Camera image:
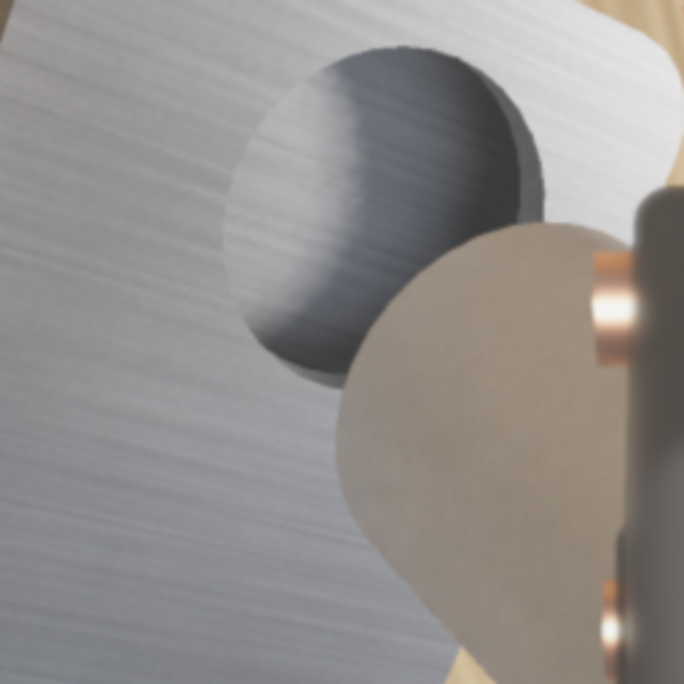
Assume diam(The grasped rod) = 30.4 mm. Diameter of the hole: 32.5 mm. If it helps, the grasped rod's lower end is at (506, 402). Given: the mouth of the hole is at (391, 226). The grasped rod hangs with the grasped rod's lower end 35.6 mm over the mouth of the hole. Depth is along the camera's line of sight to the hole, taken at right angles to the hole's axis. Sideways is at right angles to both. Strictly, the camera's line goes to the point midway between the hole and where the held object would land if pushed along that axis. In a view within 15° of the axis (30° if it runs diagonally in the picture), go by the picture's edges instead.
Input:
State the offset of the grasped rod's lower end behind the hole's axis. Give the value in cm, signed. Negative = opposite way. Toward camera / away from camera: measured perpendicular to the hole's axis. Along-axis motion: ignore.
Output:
-0.39

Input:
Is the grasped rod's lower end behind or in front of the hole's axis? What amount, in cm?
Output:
0.39 cm in front

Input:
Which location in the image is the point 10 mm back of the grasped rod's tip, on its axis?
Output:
(569, 457)

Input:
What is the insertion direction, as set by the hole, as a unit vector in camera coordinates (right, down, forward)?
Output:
[-0.51, -0.45, 0.73]

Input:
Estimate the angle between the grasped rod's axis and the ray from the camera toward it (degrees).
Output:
38

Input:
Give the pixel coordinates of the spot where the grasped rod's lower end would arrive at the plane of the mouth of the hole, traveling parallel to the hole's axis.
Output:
(321, 259)

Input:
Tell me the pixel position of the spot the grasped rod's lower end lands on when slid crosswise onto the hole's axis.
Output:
(585, 360)

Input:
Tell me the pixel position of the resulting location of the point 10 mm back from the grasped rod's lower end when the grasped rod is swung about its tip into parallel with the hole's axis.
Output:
(570, 451)
